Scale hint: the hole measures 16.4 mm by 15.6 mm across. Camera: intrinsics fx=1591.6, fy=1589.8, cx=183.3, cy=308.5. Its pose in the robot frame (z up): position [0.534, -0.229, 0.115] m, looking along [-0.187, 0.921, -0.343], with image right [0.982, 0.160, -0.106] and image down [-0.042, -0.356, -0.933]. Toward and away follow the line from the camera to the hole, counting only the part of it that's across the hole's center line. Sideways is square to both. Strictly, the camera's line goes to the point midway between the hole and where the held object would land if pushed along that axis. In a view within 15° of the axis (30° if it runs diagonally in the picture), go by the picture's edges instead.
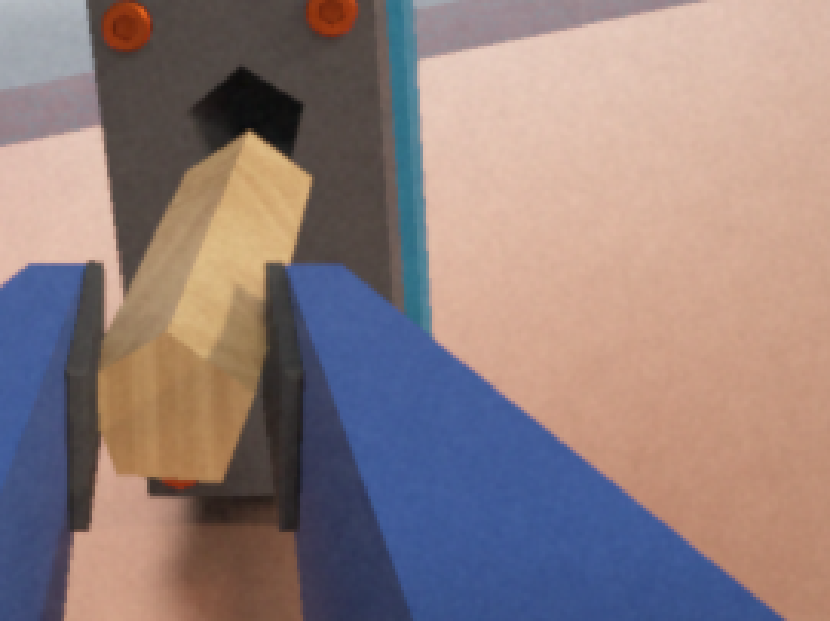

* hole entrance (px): [246, 127]
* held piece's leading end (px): [248, 194]
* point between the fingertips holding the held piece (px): [184, 330]
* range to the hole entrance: 22.0 cm
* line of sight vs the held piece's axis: 21°
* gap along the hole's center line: 27.1 mm
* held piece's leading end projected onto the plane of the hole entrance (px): [272, 137]
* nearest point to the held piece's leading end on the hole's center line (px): [219, 182]

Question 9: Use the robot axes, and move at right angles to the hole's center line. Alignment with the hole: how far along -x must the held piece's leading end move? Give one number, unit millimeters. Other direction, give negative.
3.4

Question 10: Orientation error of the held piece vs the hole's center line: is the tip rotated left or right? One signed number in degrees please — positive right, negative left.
-1

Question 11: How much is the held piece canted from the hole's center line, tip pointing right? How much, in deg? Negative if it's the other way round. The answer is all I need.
-1

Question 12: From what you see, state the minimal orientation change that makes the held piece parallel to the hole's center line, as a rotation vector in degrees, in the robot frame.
[-3, 0, 0]

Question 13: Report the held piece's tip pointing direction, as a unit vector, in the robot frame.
[0.00, 1.00, 0.04]

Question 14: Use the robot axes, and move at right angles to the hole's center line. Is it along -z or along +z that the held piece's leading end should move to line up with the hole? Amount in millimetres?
1.7 mm +z

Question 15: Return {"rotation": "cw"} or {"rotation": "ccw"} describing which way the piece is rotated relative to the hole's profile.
{"rotation": "cw"}

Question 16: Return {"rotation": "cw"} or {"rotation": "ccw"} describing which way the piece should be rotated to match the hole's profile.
{"rotation": "ccw"}

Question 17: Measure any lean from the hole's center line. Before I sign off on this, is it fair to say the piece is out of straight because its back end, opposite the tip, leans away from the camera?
Yes

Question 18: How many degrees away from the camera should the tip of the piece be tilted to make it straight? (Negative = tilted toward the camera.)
2°
